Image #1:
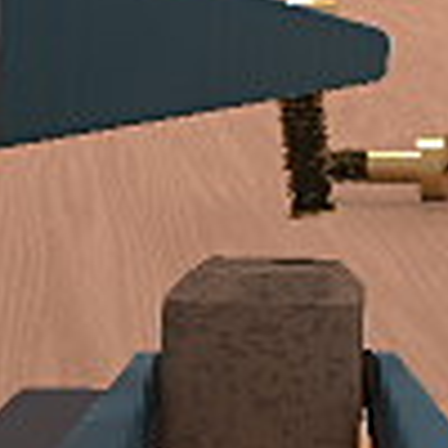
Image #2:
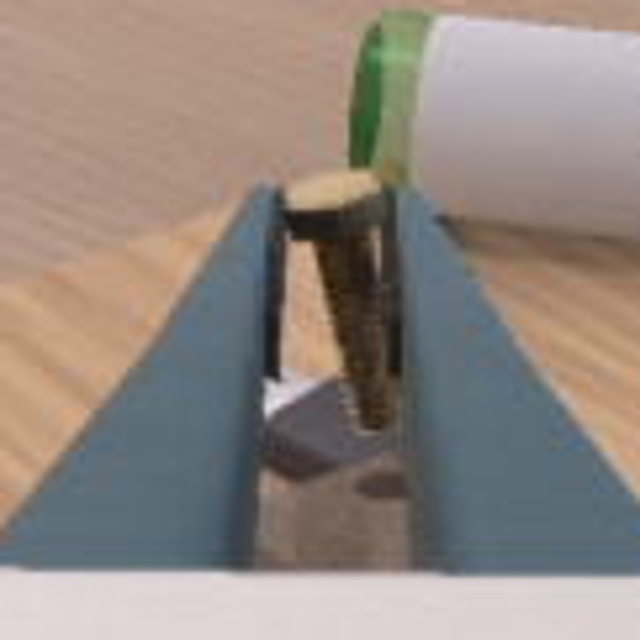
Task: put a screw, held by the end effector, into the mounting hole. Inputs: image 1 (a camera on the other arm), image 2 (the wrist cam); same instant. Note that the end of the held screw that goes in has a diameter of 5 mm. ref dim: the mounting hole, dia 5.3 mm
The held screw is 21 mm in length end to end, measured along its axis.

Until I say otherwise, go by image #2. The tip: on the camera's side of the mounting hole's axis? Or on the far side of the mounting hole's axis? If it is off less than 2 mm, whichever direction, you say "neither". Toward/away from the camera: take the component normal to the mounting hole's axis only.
Far side
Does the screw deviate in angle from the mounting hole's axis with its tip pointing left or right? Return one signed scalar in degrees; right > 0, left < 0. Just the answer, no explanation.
+9
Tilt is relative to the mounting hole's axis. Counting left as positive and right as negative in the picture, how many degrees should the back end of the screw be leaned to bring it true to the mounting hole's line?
-9°
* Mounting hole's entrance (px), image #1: x=295, y=262
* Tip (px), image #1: x=313, y=216
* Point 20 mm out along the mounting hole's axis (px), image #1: x=299, y=53
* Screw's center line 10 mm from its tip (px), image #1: x=302, y=114
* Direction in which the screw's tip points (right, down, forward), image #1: [0.11, 0.99, -0.06]
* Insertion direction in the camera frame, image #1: [-0.02, 1.00, 0.05]
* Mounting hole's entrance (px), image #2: x=386, y=486
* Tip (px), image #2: x=381, y=422
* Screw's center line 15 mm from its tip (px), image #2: x=344, y=252
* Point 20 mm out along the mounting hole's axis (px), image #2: x=377, y=252
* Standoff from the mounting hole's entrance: 4.3 mm
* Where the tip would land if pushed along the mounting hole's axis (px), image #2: x=383, y=471
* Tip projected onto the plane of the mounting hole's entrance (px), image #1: x=312, y=260
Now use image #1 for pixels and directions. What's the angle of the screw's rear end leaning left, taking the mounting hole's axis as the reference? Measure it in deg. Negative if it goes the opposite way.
+7
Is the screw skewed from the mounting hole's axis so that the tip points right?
Yes
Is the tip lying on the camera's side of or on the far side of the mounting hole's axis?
Far side
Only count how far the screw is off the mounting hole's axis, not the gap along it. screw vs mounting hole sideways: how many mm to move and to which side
1.6 mm, left
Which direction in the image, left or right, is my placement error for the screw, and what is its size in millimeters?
Right, 1.6 mm
